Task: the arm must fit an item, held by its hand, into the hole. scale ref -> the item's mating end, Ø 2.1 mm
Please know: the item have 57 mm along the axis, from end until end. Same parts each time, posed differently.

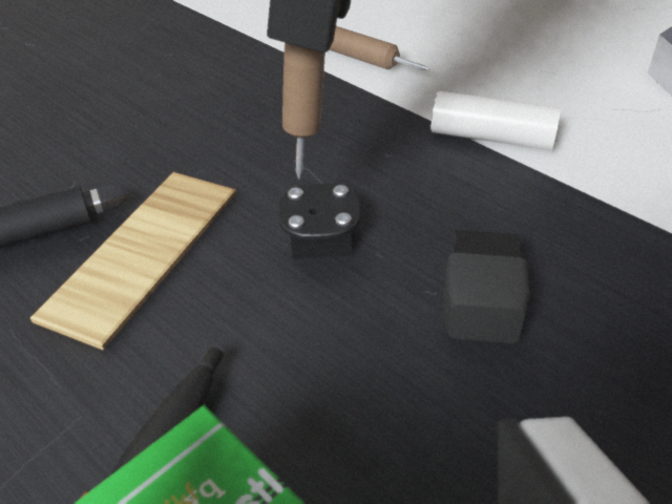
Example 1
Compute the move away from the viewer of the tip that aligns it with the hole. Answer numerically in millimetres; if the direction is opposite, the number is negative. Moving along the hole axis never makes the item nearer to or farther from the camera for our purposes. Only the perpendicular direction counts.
-1

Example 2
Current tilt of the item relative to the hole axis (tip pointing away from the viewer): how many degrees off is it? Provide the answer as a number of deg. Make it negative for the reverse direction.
-2

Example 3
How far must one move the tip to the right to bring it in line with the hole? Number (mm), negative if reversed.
4
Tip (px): (298, 179)

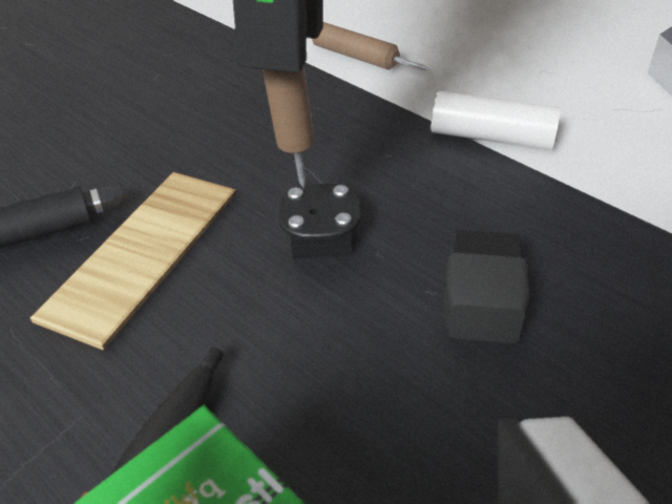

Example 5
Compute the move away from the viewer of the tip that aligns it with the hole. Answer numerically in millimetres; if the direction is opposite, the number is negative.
-1

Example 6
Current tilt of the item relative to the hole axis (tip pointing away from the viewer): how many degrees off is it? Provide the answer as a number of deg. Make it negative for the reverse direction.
4

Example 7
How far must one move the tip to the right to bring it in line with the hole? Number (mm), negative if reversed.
2
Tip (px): (303, 188)

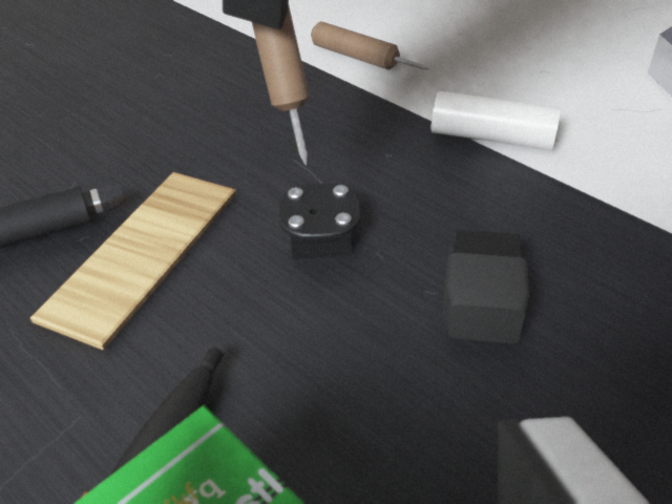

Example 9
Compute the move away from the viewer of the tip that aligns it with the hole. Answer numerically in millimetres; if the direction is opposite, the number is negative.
4

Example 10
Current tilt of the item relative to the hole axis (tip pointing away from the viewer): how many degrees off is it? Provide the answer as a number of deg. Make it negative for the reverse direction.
-25

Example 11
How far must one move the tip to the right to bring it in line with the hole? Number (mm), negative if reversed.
1
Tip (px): (305, 165)
